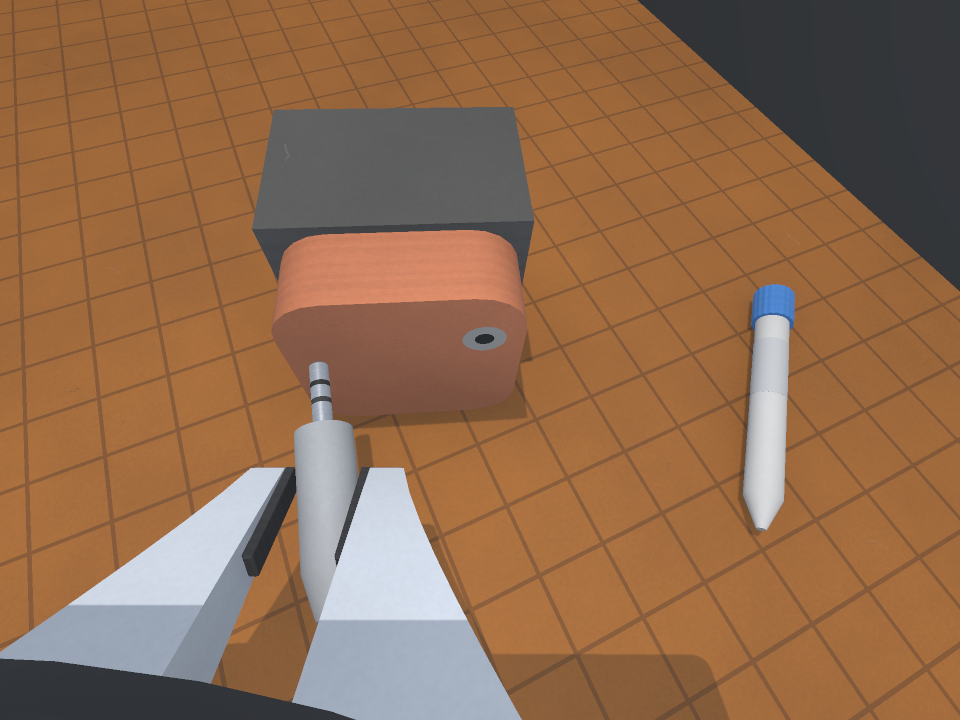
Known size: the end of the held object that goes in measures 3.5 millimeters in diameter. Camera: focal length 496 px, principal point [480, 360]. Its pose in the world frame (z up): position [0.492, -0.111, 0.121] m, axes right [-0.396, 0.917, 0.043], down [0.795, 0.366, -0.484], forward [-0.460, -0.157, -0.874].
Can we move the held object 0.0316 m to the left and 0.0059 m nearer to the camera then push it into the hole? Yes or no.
No. That move goes the wrong way. Tilt the held object's tail end 8.0° to the left, pivoting on its leading end. Shift the held object 0.0316 m to the right and 0.0059 m nearer to the camera. Then push it straight in.
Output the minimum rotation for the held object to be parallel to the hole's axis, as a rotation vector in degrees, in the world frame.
[0, 0, -8]
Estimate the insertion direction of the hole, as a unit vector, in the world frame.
[-0.88, -0.47, 0.00]
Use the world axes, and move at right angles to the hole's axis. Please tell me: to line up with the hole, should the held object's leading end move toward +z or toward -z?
+z
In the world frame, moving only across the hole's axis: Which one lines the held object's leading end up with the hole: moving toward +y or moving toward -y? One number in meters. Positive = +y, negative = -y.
+0.0282
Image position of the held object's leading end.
[318, 364]
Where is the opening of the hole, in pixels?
[484, 338]
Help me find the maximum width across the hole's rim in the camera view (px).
20
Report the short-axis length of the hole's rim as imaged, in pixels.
10
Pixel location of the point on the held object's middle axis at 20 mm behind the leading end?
[326, 464]
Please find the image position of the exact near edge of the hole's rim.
[486, 333]
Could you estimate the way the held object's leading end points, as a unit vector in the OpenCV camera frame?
[-0.22, -0.85, 0.47]
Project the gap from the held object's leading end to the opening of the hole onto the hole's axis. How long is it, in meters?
0.0021 m
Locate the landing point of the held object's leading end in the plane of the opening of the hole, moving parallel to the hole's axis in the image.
[319, 355]
